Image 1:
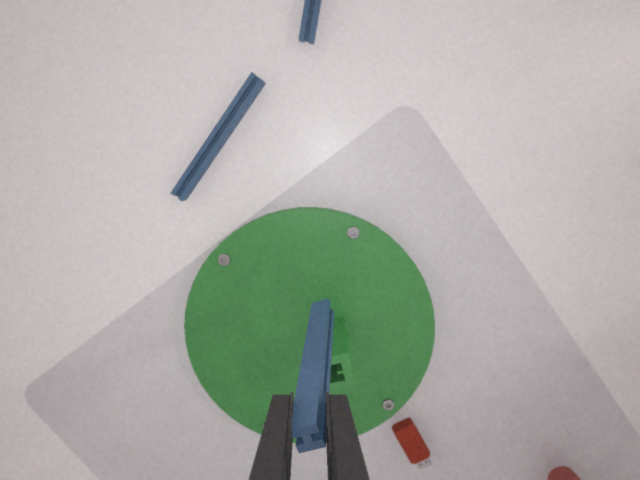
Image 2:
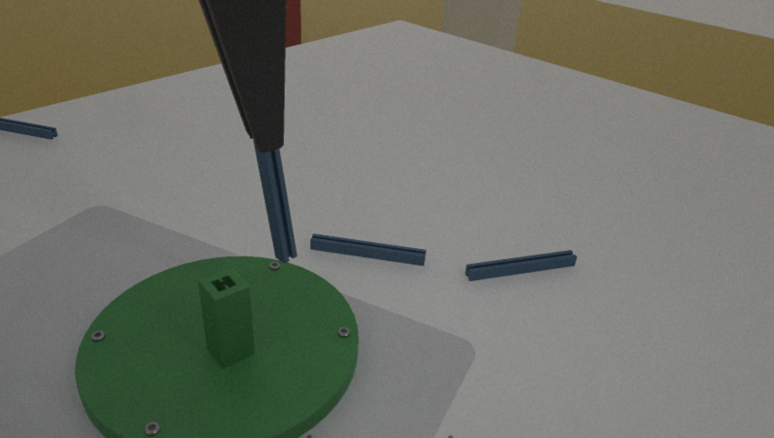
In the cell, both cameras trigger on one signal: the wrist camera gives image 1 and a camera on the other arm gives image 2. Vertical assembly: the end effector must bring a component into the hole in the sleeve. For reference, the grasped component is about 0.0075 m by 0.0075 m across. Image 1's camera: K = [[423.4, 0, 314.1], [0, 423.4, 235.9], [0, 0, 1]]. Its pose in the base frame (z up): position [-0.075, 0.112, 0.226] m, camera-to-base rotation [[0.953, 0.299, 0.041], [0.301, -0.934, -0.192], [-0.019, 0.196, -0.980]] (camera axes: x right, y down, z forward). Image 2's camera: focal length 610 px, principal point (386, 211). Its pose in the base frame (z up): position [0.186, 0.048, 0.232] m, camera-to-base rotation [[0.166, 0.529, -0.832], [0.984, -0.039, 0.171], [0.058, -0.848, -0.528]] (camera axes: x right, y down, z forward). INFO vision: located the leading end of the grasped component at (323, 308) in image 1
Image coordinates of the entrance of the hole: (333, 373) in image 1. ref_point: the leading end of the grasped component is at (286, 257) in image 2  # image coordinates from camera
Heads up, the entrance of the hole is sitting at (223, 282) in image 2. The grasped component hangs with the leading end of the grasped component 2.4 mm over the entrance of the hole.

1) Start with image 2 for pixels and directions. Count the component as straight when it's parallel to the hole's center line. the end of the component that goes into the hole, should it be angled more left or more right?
left
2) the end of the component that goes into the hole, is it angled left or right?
right
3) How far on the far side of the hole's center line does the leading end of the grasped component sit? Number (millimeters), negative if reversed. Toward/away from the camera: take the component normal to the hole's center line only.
12.6
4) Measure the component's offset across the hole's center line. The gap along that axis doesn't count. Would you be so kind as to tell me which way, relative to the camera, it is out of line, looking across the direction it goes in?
Away from the camera
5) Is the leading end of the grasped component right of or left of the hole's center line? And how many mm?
Right, 29.5 mm
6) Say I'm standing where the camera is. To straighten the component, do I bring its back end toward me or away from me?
Toward
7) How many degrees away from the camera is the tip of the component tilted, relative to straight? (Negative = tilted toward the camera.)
-1.6°
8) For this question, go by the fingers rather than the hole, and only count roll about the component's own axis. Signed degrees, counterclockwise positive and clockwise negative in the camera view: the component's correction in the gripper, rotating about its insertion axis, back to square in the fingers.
-20.4°
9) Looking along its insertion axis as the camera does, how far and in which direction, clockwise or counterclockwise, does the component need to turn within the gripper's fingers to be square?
It needs to turn 20.4° clockwise in the fingers.
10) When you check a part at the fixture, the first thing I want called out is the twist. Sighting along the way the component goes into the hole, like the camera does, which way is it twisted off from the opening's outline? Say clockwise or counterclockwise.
counterclockwise
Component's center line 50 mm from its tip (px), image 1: (314, 381)
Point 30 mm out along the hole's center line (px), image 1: (335, 414)
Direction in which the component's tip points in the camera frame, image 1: [0.07, -0.29, 0.95]
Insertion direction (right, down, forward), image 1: [0.02, -0.20, 0.98]
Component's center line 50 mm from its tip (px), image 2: (270, 164)
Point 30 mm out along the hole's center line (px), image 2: (217, 228)
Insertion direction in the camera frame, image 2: [-0.06, 0.85, 0.53]
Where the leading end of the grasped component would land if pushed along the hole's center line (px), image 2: (286, 261)
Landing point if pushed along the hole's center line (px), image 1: (323, 306)
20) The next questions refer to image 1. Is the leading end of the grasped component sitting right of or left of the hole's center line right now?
Left
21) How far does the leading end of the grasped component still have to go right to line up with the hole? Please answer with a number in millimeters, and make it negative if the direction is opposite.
3.7
